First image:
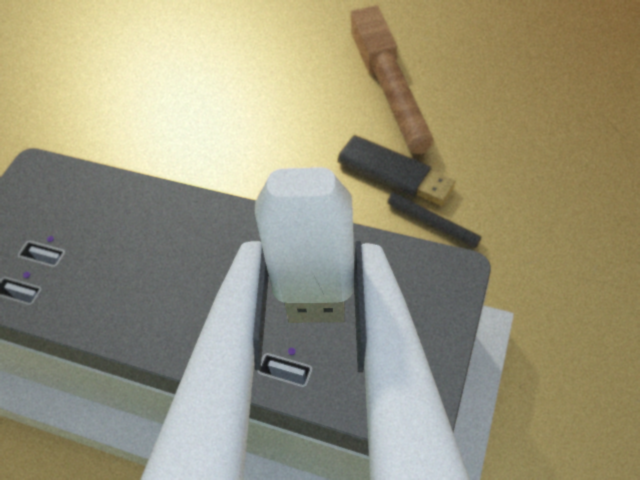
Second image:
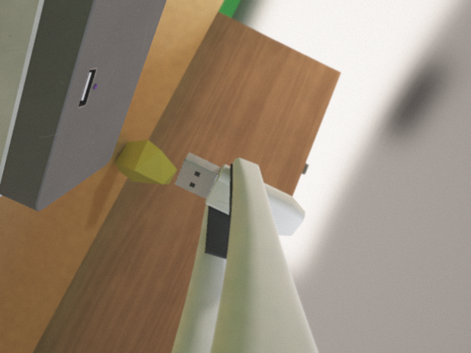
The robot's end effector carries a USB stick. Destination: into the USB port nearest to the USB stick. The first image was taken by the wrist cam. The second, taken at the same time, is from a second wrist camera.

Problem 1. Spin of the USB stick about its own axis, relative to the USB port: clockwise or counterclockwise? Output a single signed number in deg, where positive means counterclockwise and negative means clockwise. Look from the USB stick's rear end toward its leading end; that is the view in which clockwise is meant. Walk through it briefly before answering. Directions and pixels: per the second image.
Across its leading end, its midline runs from (176, 180) to (186, 155)
Matched to the USB port, that would run from (174, 183) to (188, 153)
So it's rolled about 18° counterclockwise
Answer: 18

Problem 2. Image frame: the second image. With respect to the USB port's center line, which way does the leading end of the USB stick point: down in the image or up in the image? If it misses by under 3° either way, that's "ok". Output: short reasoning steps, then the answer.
Leading end at (181, 168)
30 mm back along its center line: (261, 206)
If it were straight, that would be at (261, 205)
The difference has a component of 0.8 px down in the image
At about 2.93 px/mm, that's 0.8 / 2.93 = 0.3 mm
Its rear end leans asin(0.3 / 30) = 1° that way, so its leading end points up in the image
Answer: ok

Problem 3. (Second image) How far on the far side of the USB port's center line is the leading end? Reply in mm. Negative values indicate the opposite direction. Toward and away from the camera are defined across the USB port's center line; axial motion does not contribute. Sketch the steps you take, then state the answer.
The second image: leading end at (181, 168), USB port at (87, 88)
The first image: leading end at (316, 313), USB port at (284, 369)
Let g be the gap along the axis, d the offset away from the second image's camera, and s the offset downward in the second image
s ≈ 10.8 mm
In the second image it looks 36.3 mm out along the axis: 0.93 g + 0.37 d - 0.02 s = 36.3
In the first image it looks 9.6 mm across the axis (right is positive): 0.81 d + 0.58 s = 9.6
Solving: g = 37.6 mm, d = 4.1 mm
Answer: 4.1

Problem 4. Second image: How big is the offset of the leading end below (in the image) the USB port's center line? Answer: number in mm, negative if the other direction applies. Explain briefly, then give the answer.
Leading end at (181, 168), USB port at (87, 88)
Gap along the axis ≈ 37.6 mm
Pushed straight in, it lands at (77, 120)
Its miss has a component of 33.1 px down in the image
Scale that way ≈ 3.07 px/mm
Offset = 33.1 / 3.07 = 10.8 mm
Answer: 10.8
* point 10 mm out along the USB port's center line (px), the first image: (280, 353)
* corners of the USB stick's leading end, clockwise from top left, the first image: (288, 304), (345, 303), (345, 322), (288, 323)
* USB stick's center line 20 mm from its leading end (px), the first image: (310, 263)
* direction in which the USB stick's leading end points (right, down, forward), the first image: [0.05, 0.56, 0.83]
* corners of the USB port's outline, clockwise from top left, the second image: (89, 70), (96, 69), (85, 104), (77, 107)
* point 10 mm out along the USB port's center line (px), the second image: (116, 101)
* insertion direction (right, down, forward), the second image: [-0.90, -0.42, -0.05]
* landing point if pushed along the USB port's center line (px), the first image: (327, 381)

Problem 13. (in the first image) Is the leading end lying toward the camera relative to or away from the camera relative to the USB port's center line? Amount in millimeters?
5.7 mm toward

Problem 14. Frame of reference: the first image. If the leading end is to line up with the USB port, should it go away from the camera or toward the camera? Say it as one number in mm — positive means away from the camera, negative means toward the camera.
5.7
